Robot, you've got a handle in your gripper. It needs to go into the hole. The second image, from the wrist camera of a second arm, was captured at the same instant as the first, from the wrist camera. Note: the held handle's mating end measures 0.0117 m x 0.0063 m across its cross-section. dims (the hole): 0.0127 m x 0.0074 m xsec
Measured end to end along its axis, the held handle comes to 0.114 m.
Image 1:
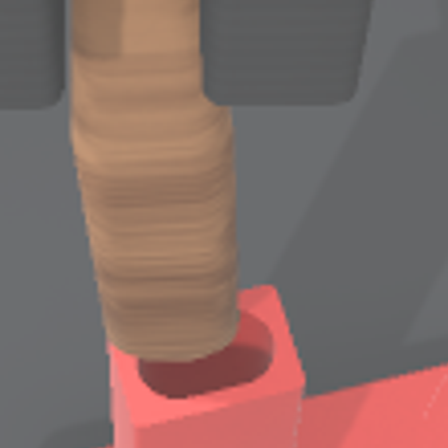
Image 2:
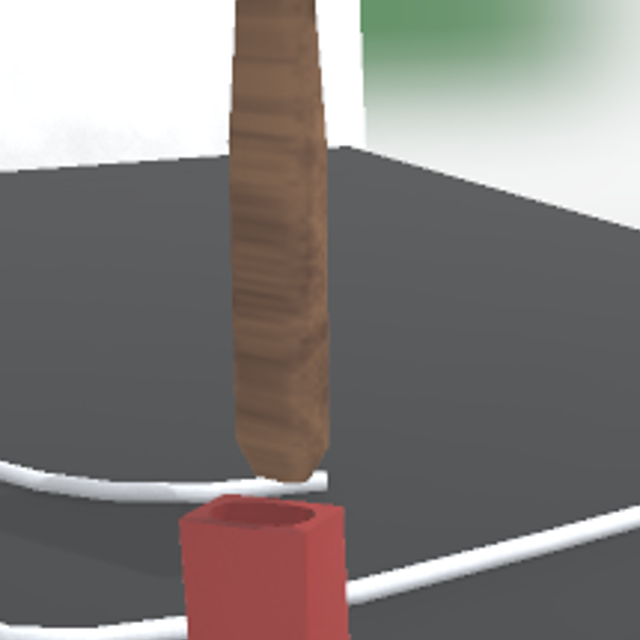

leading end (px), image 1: [173, 340]
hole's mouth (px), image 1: [205, 354]
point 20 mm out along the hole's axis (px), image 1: [210, 254]
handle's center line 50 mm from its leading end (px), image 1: [141, 31]
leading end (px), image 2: [282, 475]
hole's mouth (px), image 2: [261, 513]
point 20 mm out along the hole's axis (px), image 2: [250, 339]
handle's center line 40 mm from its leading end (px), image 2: [276, 110]
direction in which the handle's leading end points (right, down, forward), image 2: [0.00, 0.95, 0.32]
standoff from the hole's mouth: 4.7 mm
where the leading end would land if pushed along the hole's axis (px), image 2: [284, 515]
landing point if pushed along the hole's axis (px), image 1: [173, 362]
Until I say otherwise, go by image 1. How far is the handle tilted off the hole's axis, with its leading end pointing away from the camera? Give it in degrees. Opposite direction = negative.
1
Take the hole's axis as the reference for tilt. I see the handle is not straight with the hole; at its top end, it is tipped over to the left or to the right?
It is tipped to the left.
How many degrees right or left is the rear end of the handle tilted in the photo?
3° left.
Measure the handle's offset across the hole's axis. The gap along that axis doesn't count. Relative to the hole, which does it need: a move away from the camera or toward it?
away
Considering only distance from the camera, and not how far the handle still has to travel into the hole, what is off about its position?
It is too close to the camera
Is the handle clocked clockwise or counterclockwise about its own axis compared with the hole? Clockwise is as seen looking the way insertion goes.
clockwise
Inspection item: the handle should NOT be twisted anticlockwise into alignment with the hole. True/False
False
